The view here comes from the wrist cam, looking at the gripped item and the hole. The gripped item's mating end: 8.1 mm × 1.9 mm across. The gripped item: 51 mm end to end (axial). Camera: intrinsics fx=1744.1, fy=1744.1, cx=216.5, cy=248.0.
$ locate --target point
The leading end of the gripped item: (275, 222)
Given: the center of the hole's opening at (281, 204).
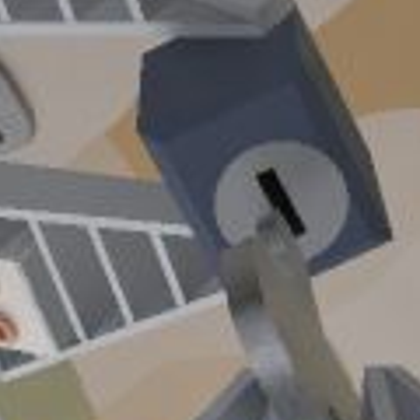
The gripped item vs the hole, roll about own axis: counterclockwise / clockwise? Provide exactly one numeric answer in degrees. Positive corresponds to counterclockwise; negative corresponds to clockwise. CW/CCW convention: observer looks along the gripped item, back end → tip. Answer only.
3

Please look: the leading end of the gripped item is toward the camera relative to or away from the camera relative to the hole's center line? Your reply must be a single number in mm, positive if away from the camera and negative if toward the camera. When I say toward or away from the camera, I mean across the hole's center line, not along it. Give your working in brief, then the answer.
Tip at (275, 222), hole at (281, 204)
Gap along the axis ≈ 2.1 mm
Pushed straight in, it lands at (274, 214)
Its miss has a component of 9.4 px away from the camera
Scale that way ≈ 8.77 px/mm
Offset = 9.4 / 8.77 = 1.1 mm
Answer: 1.1

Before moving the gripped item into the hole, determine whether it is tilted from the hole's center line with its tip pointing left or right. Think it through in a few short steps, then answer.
Tip at (275, 222)
30 mm back along its center line: (304, 348)
If it were straight, that would be at (291, 352)
The difference has a component of 13.0 px right
At about 11.29 px/mm, that's 13.0 / 11.29 = 1.2 mm
Its back end leans asin(1.2 / 30) = 2° that way, so its tip points left
Answer: Left
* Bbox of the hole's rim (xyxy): [254, 166, 307, 240]
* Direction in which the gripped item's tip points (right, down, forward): [-0.05, -0.39, 0.92]
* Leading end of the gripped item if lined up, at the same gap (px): (282, 211)
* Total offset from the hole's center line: 1.4 mm
